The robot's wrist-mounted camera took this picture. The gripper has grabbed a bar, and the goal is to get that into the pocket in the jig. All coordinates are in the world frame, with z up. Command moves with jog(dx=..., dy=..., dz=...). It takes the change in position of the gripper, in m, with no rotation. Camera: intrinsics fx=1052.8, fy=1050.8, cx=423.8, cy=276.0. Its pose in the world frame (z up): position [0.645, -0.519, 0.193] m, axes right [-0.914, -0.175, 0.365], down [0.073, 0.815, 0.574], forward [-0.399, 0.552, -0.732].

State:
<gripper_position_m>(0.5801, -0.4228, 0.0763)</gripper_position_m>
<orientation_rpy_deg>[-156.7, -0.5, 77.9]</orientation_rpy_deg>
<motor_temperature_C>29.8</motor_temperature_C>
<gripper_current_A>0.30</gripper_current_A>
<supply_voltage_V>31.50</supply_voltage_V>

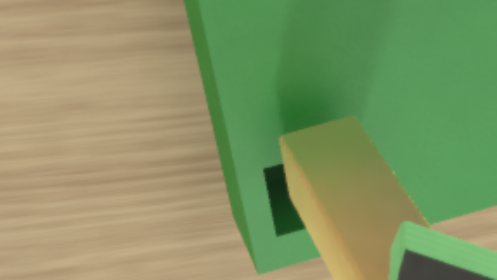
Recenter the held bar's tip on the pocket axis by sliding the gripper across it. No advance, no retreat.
jog(dx=-0.0011, dy=0.0119, dz=0.0000)
